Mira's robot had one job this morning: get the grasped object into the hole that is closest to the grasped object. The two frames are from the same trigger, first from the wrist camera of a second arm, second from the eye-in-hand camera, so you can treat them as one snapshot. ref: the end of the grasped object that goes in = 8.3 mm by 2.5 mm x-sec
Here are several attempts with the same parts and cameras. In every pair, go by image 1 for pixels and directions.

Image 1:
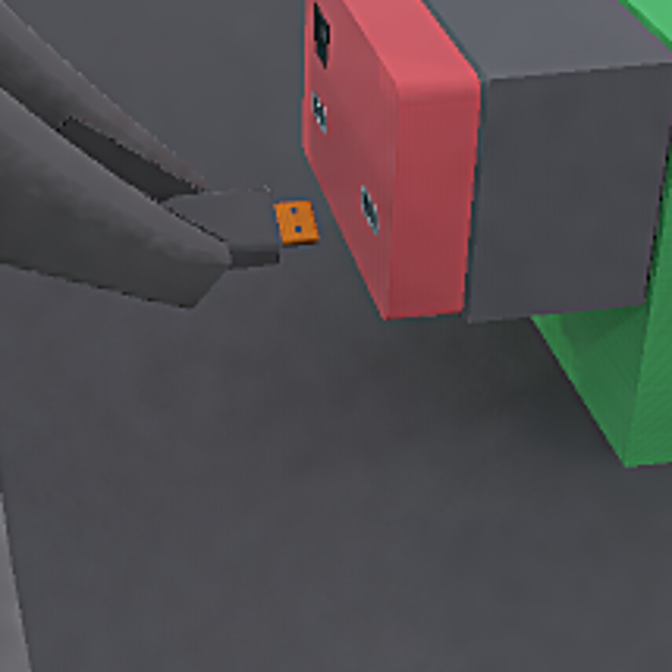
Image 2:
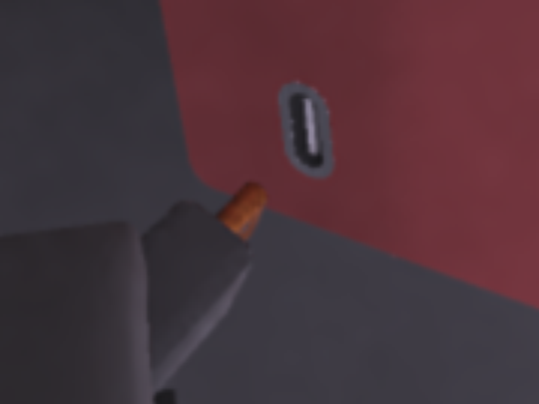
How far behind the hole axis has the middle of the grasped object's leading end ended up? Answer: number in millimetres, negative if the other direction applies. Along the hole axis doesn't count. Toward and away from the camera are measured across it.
-1.5

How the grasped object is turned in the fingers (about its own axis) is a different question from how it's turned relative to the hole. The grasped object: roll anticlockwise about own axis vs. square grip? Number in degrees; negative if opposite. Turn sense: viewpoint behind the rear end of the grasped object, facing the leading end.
-26

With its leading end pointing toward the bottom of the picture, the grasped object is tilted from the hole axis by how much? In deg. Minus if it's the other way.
0

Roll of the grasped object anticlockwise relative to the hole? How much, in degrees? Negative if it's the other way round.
-26

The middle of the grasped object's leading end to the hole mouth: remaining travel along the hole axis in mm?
10.3 mm

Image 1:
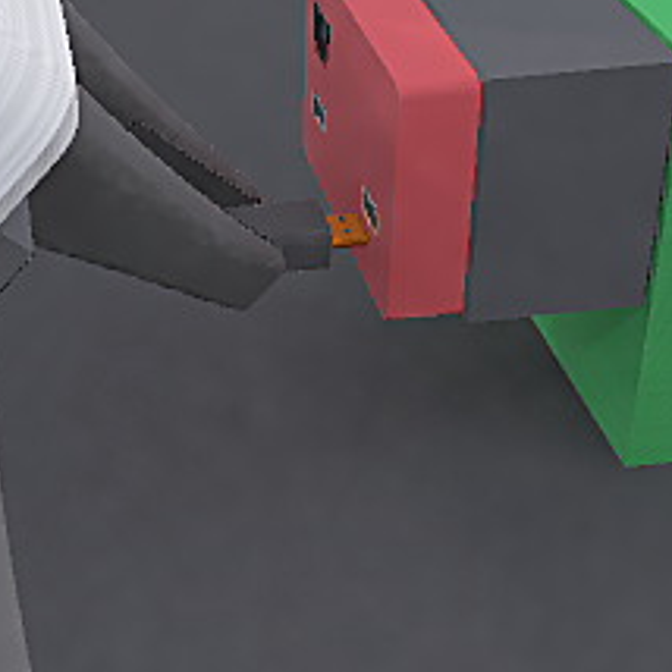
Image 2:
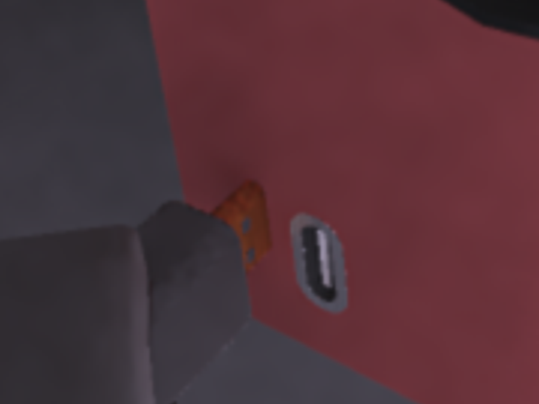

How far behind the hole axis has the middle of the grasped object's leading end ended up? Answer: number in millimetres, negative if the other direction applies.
6.2

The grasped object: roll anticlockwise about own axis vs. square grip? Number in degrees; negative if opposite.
0

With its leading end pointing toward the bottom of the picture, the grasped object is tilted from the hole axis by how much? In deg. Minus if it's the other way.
0

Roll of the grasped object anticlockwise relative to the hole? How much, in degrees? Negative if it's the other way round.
0

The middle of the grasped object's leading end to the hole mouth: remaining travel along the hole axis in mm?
0.2 mm

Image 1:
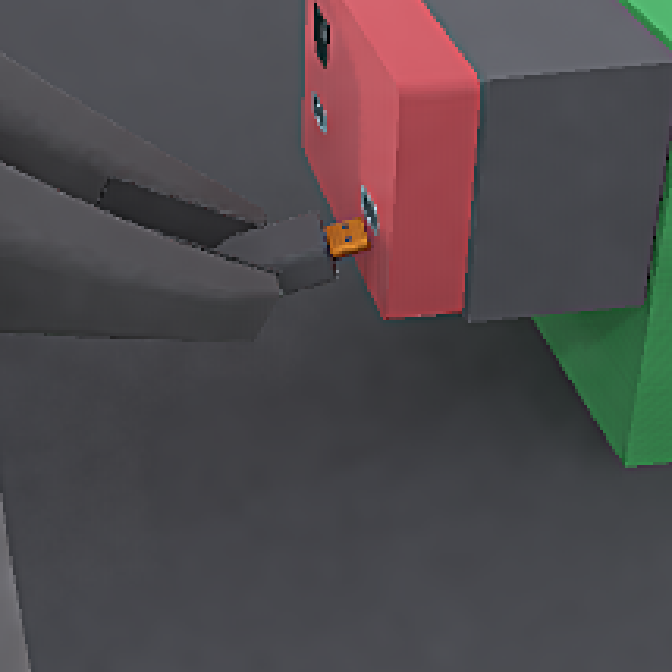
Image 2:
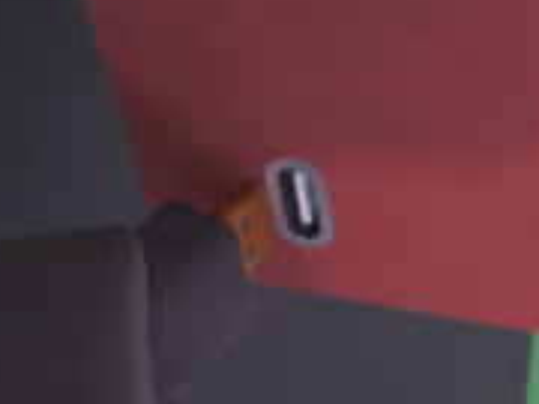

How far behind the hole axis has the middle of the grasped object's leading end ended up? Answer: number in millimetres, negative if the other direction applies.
1.1

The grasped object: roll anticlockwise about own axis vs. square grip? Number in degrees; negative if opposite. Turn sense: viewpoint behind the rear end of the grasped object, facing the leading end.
0

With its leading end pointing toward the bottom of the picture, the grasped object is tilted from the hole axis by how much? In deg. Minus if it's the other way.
-11

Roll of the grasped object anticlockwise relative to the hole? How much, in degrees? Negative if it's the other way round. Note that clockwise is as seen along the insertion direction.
0

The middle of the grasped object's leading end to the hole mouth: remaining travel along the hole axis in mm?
0.8 mm
